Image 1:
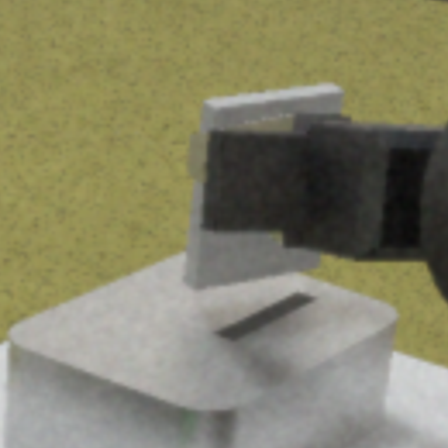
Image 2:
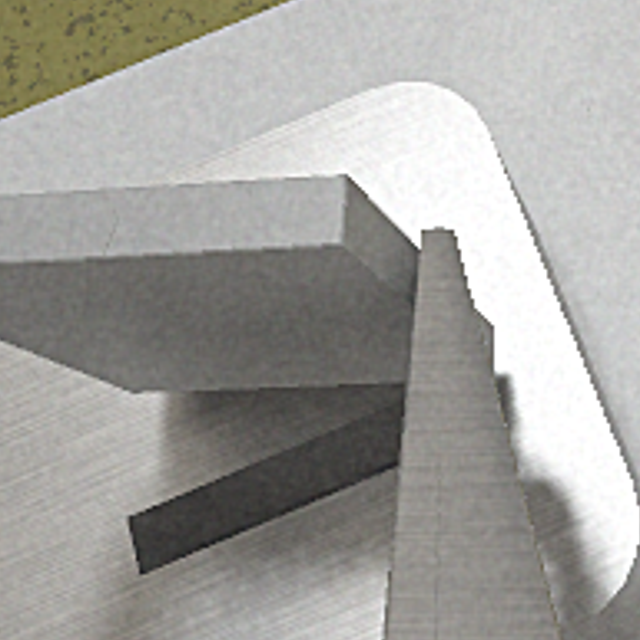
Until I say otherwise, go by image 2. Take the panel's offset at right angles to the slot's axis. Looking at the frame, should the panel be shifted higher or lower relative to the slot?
Lower
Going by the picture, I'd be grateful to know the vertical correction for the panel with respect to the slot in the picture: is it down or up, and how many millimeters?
Down, 10.6 mm
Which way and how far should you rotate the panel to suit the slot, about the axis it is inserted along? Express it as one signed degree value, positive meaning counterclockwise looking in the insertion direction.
+22°
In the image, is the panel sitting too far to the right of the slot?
Yes
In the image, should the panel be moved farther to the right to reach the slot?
No
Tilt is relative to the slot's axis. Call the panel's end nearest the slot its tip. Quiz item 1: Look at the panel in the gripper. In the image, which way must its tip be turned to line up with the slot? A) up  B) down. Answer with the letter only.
B
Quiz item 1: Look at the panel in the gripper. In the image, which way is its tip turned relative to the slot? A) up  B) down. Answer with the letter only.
A
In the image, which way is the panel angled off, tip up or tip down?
Tip up
